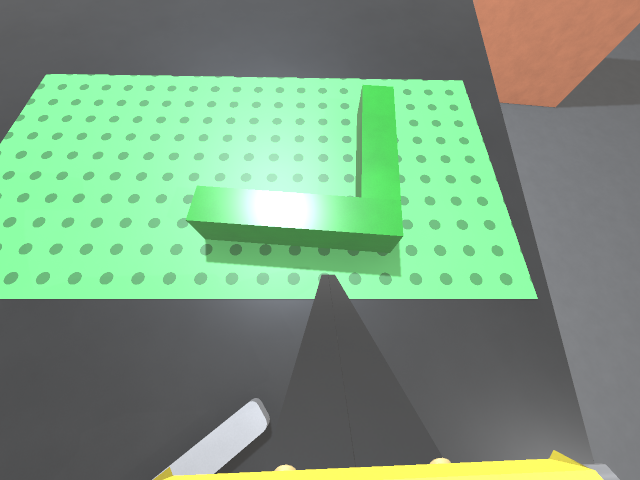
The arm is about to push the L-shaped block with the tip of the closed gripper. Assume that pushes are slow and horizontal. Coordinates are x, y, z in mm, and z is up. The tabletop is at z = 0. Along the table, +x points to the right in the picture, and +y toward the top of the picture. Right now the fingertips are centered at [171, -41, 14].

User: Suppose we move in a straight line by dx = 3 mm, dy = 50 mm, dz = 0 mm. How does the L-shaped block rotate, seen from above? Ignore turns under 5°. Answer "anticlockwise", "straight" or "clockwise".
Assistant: straight

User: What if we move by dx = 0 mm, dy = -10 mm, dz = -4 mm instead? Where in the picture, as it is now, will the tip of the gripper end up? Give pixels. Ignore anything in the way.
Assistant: [327, 295]

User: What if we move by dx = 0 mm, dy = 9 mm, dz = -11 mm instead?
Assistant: [327, 271]
